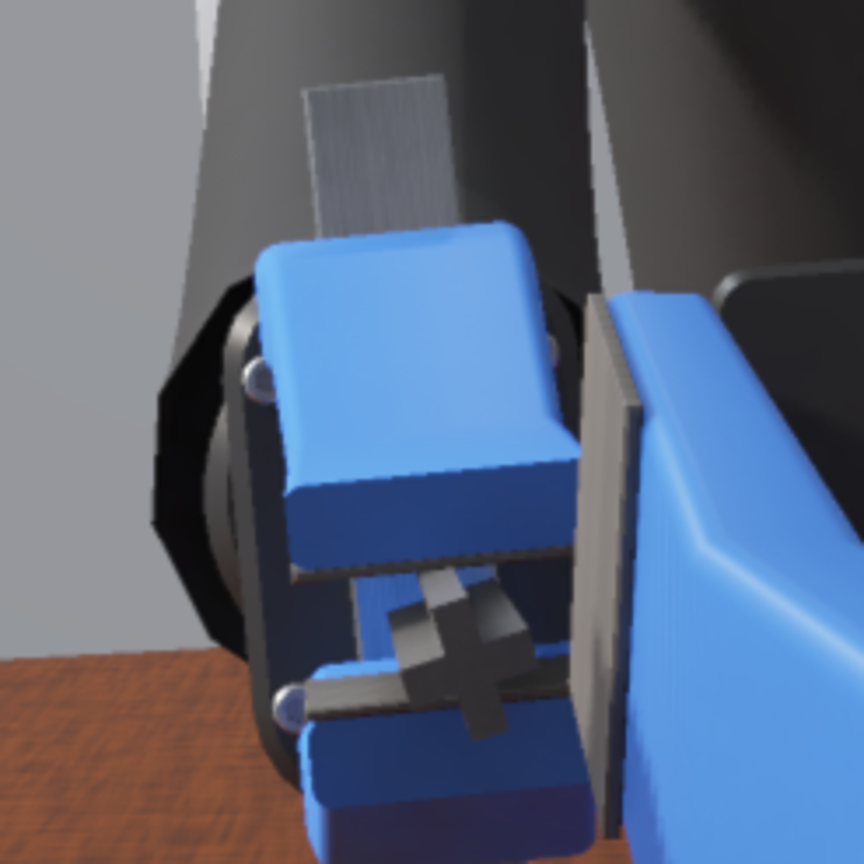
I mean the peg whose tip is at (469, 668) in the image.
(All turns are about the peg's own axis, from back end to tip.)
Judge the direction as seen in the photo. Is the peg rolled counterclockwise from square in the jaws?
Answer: yes

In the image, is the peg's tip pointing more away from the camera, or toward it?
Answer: toward
